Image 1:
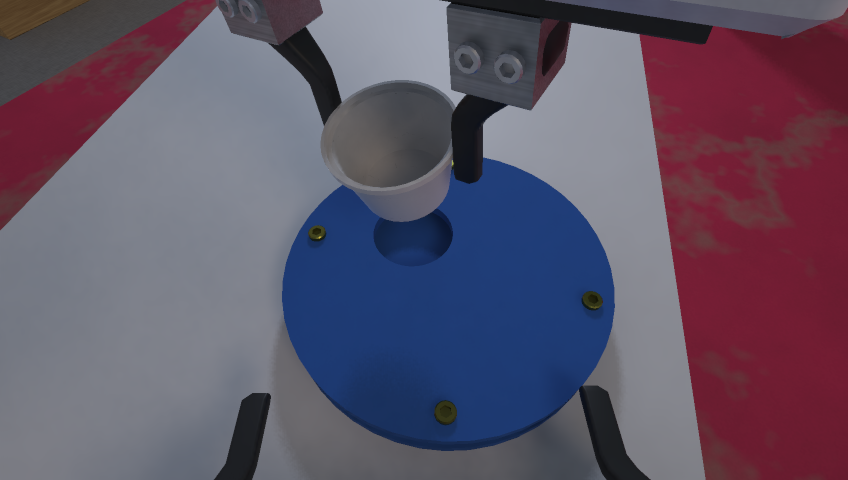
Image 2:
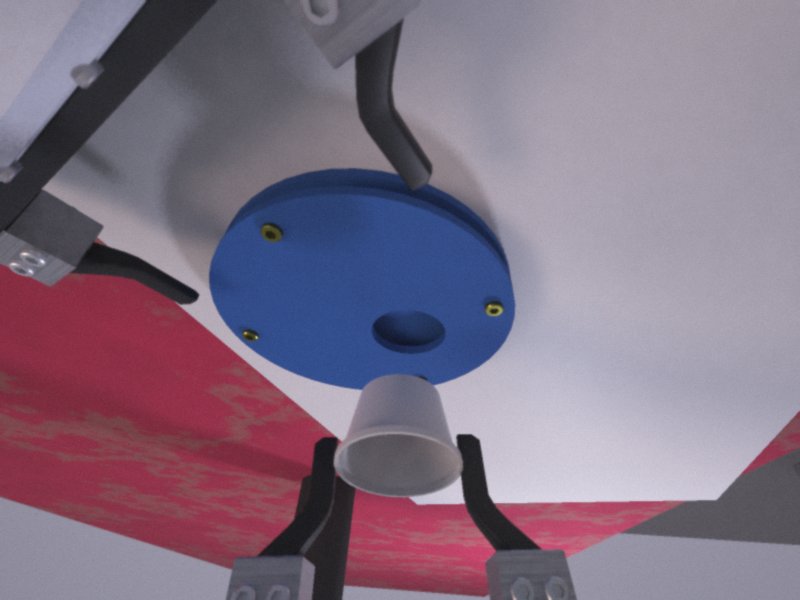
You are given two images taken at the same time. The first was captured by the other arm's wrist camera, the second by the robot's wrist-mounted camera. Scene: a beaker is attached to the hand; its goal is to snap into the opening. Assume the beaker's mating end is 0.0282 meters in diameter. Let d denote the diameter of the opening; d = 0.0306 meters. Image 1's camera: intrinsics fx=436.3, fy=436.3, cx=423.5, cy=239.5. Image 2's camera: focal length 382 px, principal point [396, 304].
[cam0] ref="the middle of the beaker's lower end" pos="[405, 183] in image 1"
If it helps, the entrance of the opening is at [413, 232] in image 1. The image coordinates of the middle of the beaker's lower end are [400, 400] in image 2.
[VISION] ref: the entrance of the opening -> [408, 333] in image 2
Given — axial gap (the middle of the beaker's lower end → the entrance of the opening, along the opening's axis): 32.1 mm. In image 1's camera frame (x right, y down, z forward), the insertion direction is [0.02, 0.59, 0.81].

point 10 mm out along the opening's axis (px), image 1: [412, 216]

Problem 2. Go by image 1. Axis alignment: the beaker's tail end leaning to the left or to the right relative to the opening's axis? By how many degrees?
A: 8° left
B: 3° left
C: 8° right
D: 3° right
A

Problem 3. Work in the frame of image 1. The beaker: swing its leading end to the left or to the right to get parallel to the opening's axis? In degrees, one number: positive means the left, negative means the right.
8
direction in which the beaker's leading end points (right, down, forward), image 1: [0.14, 0.46, 0.88]

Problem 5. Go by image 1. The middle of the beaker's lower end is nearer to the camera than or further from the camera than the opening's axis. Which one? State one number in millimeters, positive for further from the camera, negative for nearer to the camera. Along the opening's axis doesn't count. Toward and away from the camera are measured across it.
-4.3
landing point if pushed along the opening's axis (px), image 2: [405, 327]
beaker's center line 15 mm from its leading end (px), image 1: [396, 153]

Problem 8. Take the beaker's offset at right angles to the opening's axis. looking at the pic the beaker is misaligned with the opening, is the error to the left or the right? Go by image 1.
to the left

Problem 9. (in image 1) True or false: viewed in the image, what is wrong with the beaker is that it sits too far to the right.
False
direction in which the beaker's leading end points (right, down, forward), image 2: [0.03, -0.63, 0.77]
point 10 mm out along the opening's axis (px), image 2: [407, 354]

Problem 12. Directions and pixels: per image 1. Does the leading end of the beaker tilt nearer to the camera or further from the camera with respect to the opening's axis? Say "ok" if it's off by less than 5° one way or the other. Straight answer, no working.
further

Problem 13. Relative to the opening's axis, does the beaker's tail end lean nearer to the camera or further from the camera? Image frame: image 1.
nearer
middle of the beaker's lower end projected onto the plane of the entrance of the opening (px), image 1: [410, 242]
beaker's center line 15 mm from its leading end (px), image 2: [398, 439]

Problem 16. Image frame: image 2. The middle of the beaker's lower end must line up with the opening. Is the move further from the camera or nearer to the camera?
further

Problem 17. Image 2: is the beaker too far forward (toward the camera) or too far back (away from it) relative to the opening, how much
too far forward, 4.3 mm
